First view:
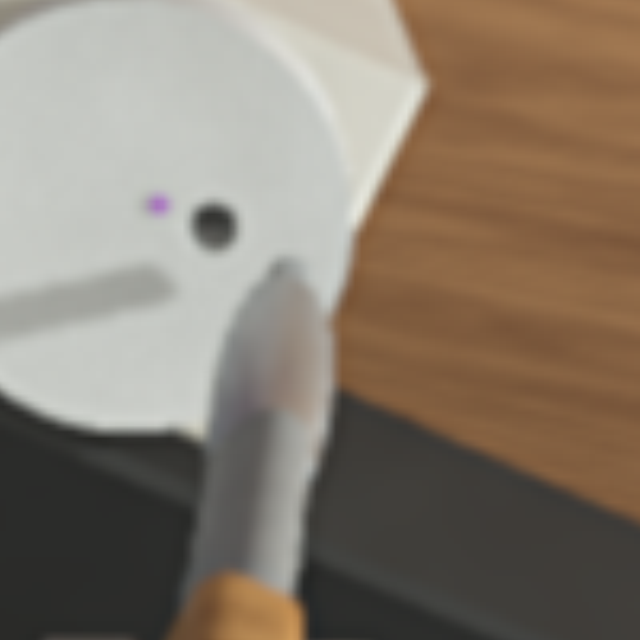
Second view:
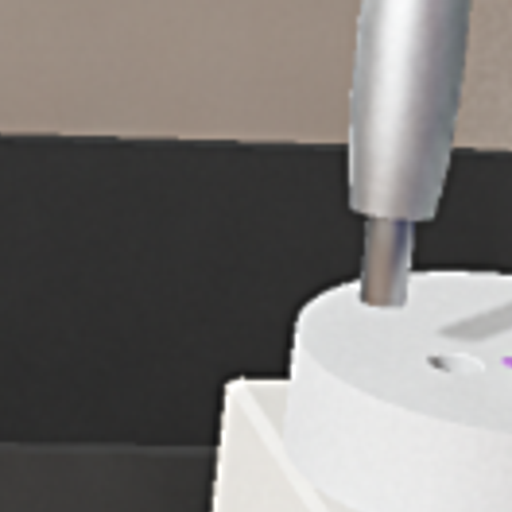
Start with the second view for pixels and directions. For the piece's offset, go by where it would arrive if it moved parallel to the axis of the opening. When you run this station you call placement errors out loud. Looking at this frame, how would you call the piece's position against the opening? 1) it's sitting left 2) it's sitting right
1

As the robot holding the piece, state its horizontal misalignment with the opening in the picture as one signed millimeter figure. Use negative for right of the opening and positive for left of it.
+7 mm

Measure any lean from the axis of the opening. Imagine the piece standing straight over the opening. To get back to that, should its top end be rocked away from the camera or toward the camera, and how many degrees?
Toward the camera, 8.1 degrees.

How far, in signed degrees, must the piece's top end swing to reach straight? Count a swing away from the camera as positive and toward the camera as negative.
-8.1°

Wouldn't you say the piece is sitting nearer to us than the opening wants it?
Yes
